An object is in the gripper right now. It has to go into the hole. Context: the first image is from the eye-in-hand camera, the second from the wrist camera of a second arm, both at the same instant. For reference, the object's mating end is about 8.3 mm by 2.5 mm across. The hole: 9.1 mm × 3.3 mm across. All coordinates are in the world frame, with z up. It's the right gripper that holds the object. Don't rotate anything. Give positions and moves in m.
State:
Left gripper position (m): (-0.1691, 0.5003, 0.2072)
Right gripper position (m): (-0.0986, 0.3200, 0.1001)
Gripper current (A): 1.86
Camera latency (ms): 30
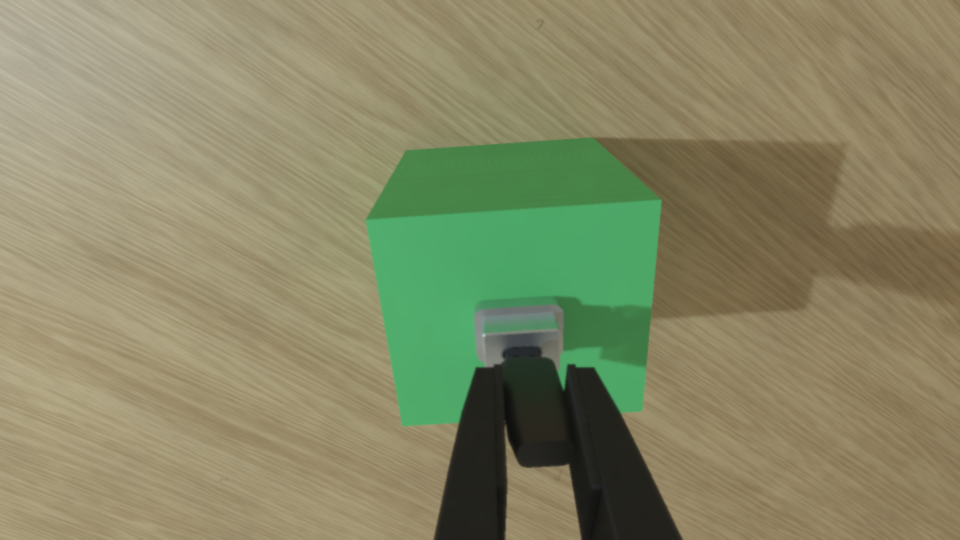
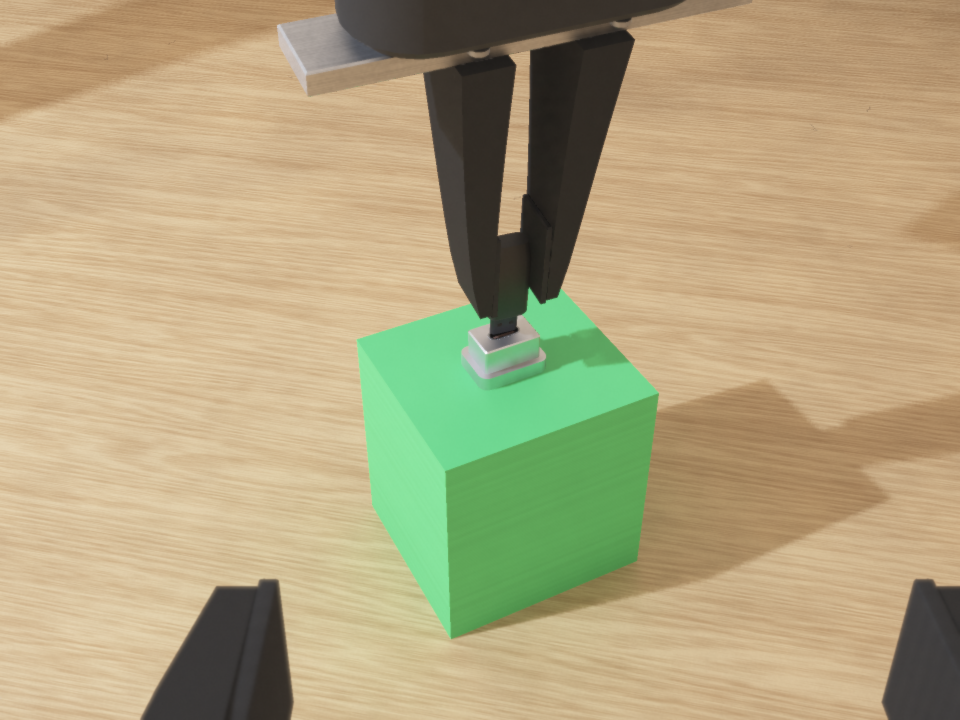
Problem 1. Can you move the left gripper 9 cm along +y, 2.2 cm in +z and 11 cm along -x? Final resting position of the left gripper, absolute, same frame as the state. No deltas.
(-0.2791, 0.5903, 0.2292)
